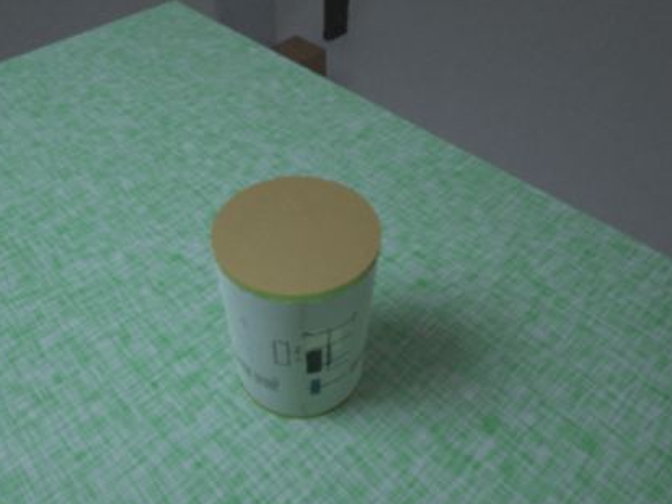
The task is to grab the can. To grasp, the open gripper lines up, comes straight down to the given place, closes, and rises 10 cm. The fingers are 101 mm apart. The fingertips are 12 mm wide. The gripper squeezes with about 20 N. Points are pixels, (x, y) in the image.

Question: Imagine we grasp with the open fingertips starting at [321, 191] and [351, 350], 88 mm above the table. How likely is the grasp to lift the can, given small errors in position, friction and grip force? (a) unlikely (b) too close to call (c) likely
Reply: b
